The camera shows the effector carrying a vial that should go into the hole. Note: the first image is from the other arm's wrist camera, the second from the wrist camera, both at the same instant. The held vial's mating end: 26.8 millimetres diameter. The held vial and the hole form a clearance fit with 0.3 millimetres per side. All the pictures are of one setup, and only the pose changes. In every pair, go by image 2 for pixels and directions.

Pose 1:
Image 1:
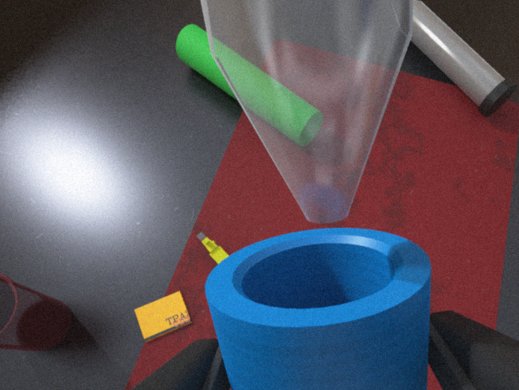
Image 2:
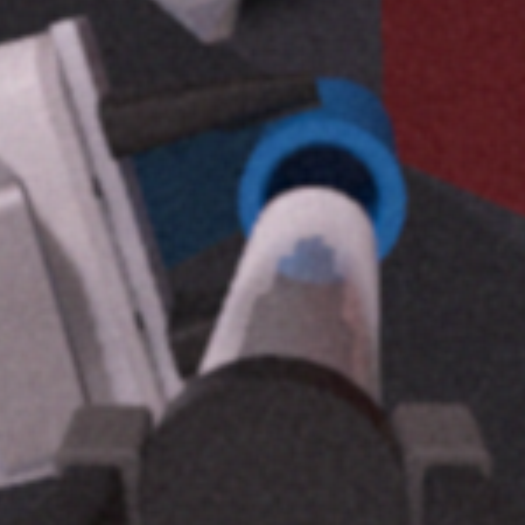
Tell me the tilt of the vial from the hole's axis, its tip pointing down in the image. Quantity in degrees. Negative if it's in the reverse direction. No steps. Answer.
-0.3
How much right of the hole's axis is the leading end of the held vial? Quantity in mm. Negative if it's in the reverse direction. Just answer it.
-0.6

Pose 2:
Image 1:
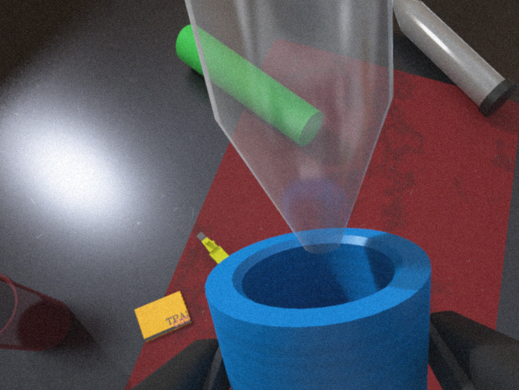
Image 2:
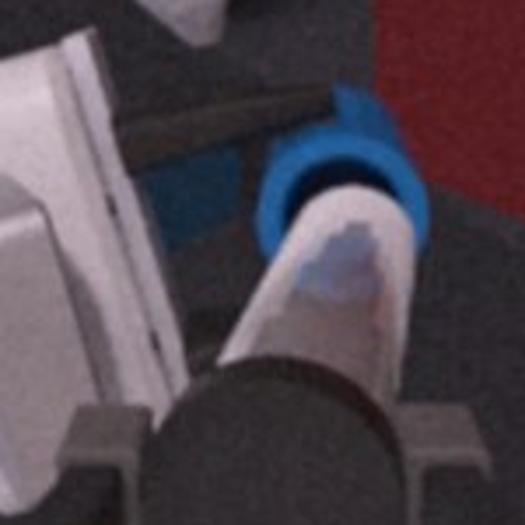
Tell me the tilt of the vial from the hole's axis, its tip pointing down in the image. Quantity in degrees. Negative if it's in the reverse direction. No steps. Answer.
-0.3
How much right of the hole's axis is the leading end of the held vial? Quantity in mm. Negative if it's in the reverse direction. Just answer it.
4.4
